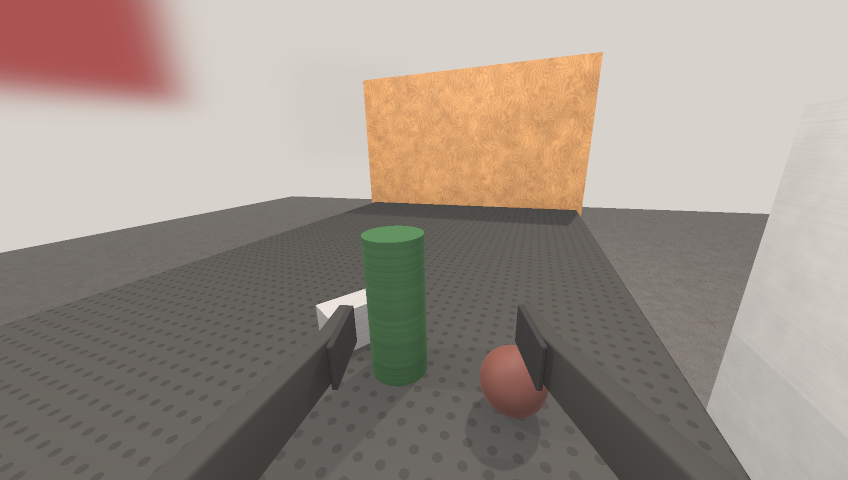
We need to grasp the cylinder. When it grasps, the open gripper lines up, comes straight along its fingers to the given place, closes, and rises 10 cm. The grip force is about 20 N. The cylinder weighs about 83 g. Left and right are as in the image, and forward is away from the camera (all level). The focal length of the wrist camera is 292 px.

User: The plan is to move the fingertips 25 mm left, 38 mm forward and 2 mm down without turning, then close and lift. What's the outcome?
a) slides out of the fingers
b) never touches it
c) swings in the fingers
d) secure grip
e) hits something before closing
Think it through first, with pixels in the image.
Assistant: Open fingertips: [326, 289] and [450, 288]
Their height above the table: 63 mm
Way in: clear.
The fingers overlap it by 4 mm from their tips.
They meet a corner or a slope.
That's too steep for friction to hold.
Answer: a
